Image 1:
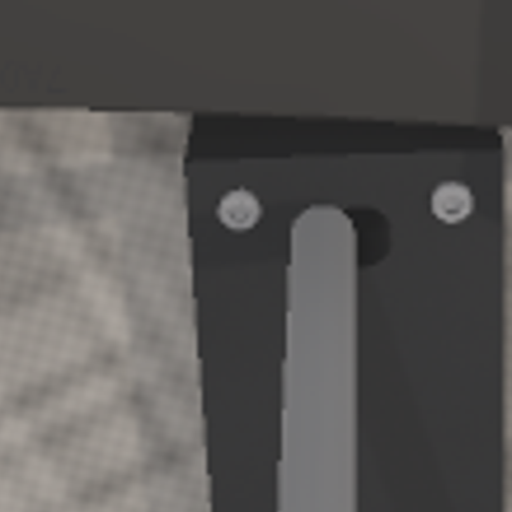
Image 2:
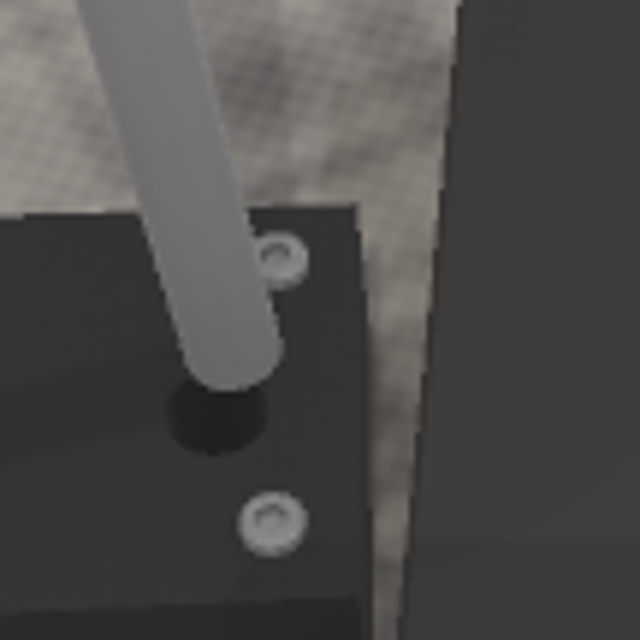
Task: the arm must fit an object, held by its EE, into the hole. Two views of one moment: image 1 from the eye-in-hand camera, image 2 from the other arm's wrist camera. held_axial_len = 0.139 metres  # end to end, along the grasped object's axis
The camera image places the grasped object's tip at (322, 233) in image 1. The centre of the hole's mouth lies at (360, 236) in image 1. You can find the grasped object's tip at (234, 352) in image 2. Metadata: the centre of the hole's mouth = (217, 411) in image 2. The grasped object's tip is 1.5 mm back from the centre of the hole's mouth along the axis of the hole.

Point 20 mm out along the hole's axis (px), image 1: (362, 313)
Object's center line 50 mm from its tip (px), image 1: (317, 494)
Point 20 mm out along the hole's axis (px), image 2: (184, 220)
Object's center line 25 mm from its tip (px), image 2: (162, 102)
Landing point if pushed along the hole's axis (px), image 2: (236, 365)
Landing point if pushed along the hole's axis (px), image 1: (322, 228)

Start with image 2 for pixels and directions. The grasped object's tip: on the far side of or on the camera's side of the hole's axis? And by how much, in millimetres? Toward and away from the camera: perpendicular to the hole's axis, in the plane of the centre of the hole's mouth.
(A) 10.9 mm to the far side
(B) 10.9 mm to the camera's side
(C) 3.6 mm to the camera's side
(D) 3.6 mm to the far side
D

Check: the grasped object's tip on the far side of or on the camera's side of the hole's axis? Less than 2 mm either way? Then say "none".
Far side
